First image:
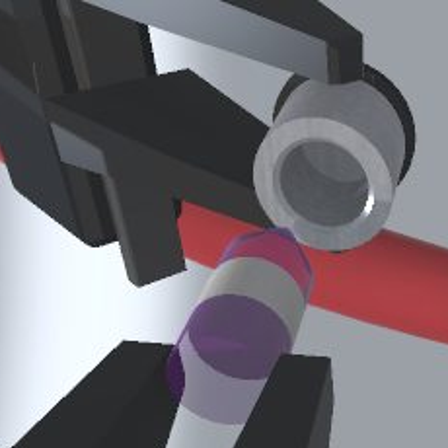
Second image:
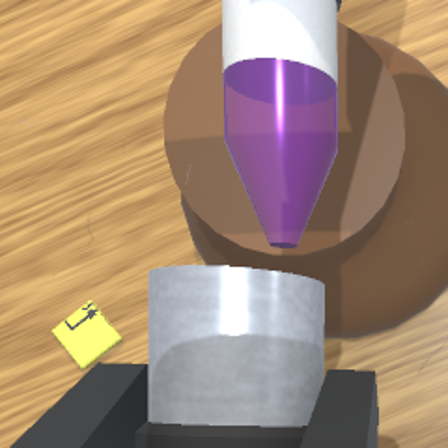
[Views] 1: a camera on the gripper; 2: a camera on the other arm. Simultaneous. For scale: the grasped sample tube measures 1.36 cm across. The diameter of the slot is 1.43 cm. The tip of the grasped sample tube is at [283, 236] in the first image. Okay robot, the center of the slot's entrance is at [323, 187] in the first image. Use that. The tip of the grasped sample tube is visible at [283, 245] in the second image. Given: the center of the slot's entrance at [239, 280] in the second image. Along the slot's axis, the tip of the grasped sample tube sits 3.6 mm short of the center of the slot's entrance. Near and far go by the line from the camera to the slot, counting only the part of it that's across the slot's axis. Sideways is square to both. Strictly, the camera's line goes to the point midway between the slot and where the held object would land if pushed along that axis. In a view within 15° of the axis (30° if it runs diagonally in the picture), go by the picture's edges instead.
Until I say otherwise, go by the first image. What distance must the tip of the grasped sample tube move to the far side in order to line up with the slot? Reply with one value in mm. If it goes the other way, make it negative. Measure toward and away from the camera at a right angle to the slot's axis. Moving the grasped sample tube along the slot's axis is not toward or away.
-9.1

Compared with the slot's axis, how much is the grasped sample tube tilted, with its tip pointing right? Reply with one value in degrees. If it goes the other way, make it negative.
0

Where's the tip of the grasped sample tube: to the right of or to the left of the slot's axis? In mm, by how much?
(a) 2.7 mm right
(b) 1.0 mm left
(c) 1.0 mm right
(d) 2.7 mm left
d

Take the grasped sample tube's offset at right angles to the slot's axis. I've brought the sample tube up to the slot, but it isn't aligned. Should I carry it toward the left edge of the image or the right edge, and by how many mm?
The right edge, 2.7 mm

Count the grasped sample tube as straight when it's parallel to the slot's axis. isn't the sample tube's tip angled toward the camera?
no

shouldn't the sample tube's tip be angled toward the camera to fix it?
yes

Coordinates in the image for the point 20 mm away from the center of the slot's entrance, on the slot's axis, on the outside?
[298, 250]

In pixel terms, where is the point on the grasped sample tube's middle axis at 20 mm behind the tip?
[256, 300]

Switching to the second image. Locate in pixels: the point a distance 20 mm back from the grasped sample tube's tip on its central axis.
[281, 83]

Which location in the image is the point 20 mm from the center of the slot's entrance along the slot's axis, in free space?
[241, 127]

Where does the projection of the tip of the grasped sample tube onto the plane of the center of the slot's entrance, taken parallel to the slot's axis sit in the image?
[283, 274]

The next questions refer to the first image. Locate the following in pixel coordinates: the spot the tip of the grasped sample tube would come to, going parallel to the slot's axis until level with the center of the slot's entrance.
[288, 226]

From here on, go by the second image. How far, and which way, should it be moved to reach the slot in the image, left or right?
5.4 mm left
